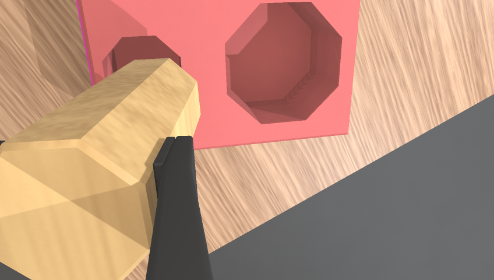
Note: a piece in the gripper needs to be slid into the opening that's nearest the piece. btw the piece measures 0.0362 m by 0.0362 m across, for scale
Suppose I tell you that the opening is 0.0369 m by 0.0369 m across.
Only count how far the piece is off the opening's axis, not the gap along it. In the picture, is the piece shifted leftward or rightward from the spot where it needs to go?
It's shifted rightward.
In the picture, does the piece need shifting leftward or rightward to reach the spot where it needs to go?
It needs shifting leftward.
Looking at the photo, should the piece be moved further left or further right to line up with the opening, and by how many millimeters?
Further left, 6.8 mm
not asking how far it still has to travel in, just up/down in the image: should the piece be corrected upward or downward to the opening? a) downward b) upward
b
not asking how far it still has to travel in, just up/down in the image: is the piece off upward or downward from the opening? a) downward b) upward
a
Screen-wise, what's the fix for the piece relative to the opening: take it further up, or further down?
Take it further up on the screen.
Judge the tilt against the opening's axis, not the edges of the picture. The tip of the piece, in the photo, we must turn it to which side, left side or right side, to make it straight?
left
